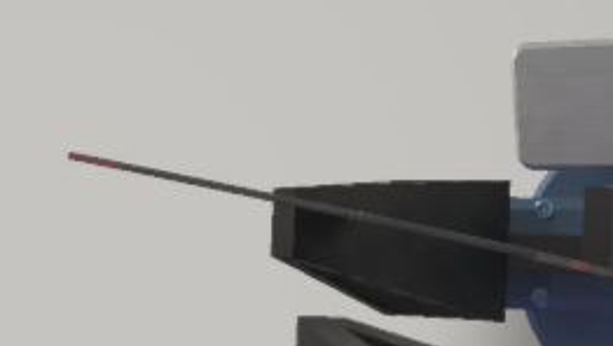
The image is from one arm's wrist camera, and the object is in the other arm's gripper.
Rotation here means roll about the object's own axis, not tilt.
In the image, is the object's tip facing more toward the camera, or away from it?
Toward
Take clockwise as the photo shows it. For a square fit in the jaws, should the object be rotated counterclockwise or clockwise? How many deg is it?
Counterclockwise, 10 deg
